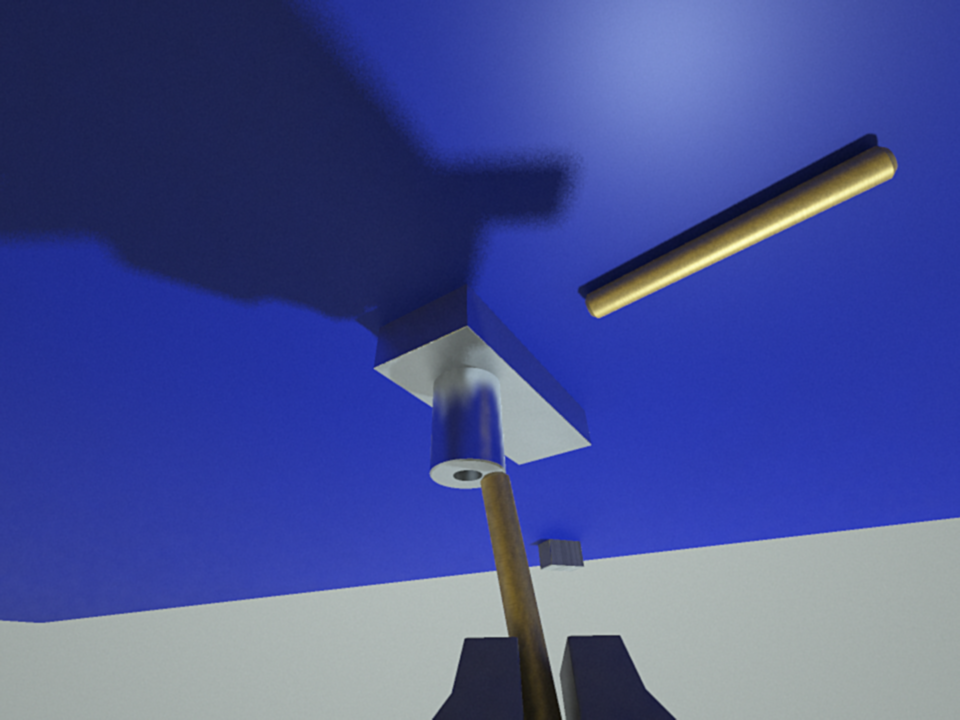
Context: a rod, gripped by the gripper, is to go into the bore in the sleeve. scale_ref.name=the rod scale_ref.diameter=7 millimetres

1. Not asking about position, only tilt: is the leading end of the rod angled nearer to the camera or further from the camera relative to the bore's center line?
nearer

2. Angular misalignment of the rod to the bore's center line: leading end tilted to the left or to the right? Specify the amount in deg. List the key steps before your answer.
Leading end at (493, 474)
30 mm back along its center line: (522, 619)
If it were straight, that would be at (501, 621)
The difference has a component of 22.7 px to the right
At about 5.0 px/mm, that's 22.7 / 5.0 = 4.5 mm
Its back end leans asin(4.5 / 30) = 9° that way, so its leading end points to the left
Answer: 9 degrees left

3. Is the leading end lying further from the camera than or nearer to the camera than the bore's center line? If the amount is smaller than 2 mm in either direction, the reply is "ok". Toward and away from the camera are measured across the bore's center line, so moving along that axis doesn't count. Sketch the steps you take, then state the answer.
Leading end at (493, 474), bore at (467, 475)
Gap along the axis ≈ 2.0 mm
Pushed straight in, it lands at (493, 466)
Its miss has a component of 8.0 px nearer to the camera
Scale that way ≈ 1.56 px/mm
Offset = 8.0 / 1.56 = 5.1 mm
Answer: nearer

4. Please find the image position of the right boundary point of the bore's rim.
(482, 475)

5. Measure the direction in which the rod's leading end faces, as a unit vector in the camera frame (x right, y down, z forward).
[-0.18, -0.85, 0.49]

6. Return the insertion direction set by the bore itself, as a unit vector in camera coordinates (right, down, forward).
[-0.03, -0.81, 0.59]

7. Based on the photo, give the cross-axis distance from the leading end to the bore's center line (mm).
8.2
